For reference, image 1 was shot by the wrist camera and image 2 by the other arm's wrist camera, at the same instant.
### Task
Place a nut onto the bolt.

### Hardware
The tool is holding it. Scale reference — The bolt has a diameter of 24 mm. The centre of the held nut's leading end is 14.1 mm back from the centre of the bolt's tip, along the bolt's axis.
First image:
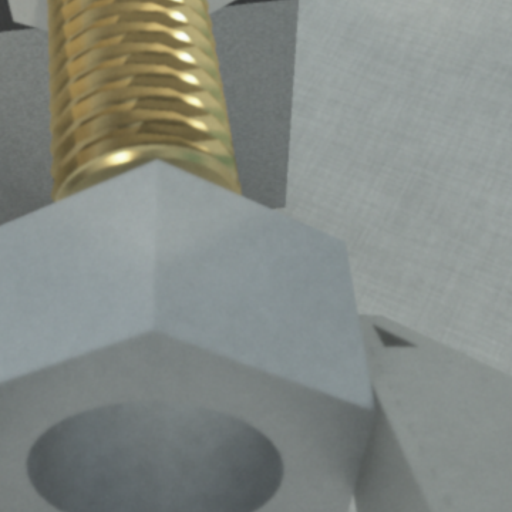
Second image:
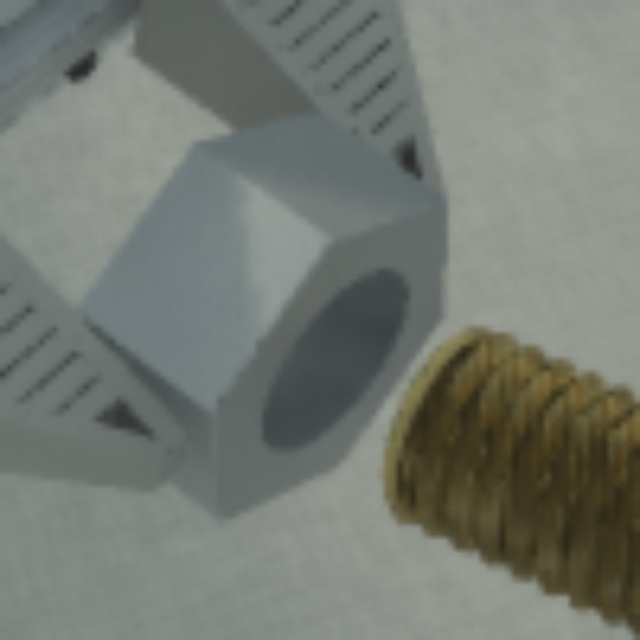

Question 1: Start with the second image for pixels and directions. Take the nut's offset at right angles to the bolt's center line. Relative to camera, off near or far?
Near
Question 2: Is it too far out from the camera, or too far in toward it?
Too far in toward the camera, 1.7 mm.
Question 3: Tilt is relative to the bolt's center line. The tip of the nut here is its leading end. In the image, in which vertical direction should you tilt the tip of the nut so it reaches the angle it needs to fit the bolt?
Up
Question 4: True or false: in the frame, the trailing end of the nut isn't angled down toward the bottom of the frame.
True
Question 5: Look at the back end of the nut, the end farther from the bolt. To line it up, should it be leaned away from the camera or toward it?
Away
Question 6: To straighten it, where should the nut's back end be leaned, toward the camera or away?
It should be leaned away from the camera.
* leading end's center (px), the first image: x=158, y=305
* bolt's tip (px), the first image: x=148, y=213
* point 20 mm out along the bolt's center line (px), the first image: x=164, y=361
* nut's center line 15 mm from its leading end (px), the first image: x=155, y=424
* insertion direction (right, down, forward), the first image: [-0.09, -0.78, 0.62]
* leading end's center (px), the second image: x=336, y=361
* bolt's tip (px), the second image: x=440, y=421
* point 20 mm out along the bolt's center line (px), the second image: x=298, y=353
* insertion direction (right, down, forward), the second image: [0.84, 0.33, -0.43]
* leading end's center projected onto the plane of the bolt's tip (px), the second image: x=439, y=409
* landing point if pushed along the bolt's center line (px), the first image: x=148, y=204
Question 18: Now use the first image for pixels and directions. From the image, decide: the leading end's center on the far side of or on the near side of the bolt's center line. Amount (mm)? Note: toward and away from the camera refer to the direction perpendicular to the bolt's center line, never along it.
2.0 mm to the near side
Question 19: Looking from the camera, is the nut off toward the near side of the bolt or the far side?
Near side
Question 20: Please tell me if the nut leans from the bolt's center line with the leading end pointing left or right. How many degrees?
6 degrees right
